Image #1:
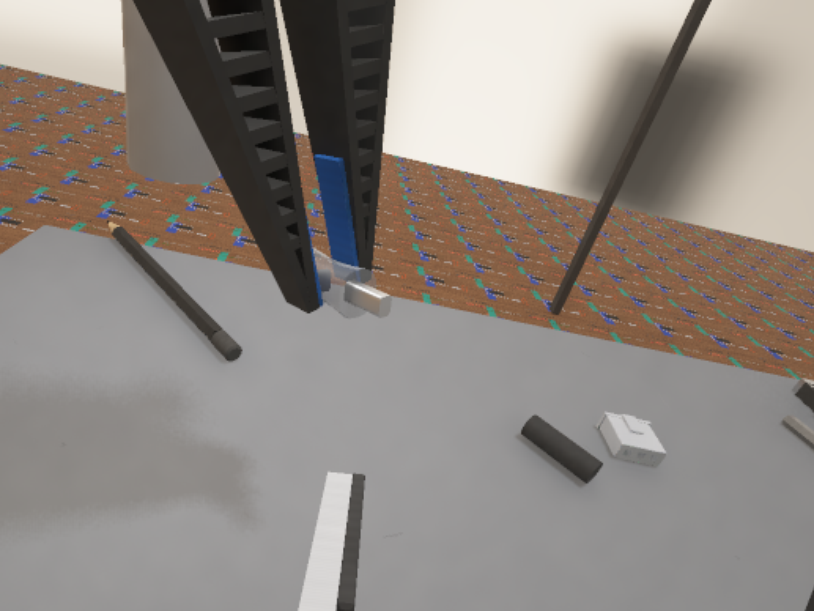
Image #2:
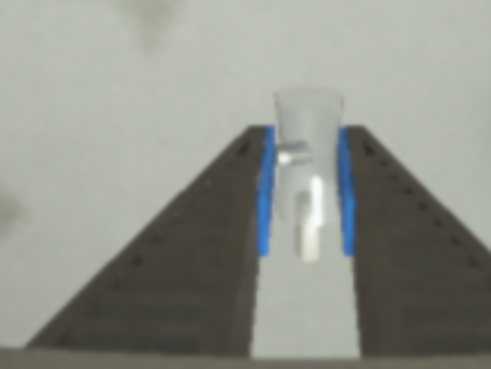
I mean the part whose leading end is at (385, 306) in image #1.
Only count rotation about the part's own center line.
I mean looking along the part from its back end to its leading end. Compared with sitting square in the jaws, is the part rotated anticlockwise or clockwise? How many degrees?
Anticlockwise, 17°
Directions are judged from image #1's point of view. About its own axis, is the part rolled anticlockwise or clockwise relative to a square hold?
Clockwise
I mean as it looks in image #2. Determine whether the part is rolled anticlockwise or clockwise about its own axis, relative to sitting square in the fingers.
Anticlockwise
